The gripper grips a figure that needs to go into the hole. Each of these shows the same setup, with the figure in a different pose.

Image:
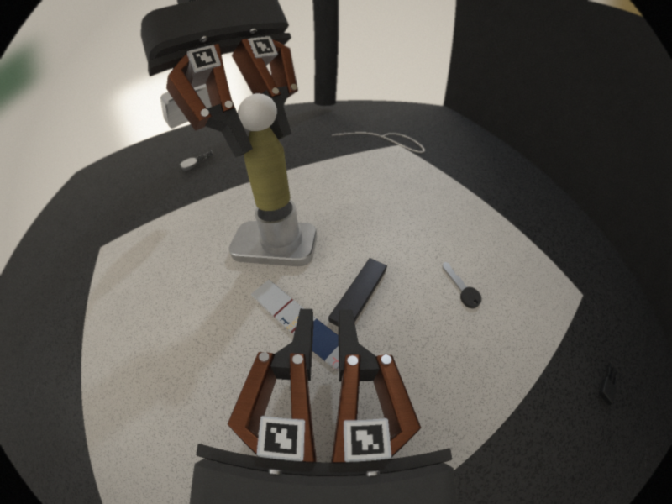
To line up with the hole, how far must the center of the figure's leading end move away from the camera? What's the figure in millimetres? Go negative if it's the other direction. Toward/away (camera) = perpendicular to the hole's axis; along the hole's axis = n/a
0.0
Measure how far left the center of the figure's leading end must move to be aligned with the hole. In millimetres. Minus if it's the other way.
0.0
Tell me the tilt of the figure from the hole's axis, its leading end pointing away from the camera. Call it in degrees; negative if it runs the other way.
0
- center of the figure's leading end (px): [272, 200]
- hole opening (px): [274, 209]
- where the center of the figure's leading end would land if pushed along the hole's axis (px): [274, 209]
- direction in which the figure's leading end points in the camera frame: [0.01, 0.67, 0.74]

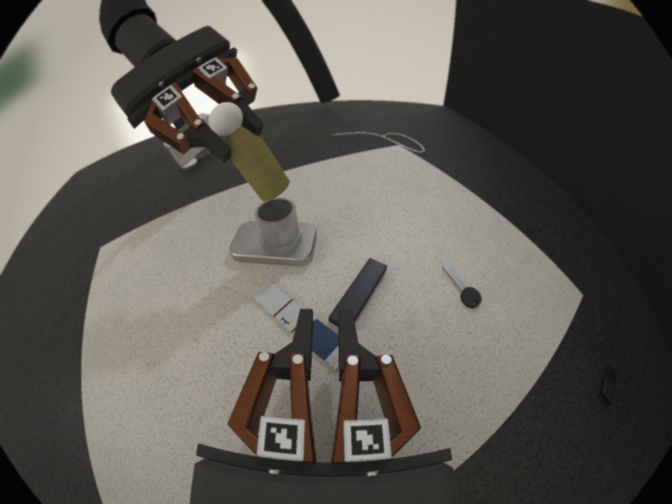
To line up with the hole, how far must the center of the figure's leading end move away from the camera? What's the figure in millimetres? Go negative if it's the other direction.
-11.1
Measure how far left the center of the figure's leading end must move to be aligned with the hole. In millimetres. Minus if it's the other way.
3.4
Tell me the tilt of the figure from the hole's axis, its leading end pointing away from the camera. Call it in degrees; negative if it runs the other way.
-8
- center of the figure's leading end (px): [275, 190]
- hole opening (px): [274, 209]
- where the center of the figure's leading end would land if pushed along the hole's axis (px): [277, 200]
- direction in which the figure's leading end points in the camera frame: [0.41, 0.62, 0.67]

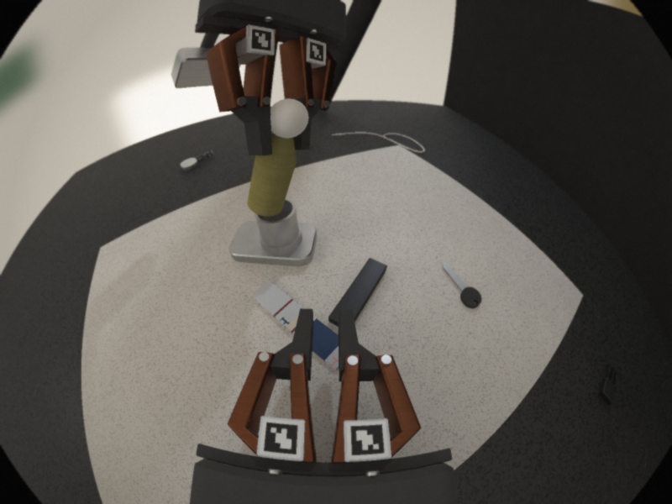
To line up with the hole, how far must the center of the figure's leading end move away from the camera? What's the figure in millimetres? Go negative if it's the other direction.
3.2
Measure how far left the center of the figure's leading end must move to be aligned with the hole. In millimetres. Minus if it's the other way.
-6.4
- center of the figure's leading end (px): [265, 204]
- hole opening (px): [274, 209]
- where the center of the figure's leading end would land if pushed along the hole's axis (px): [267, 214]
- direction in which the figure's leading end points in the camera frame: [-0.36, 0.63, 0.69]
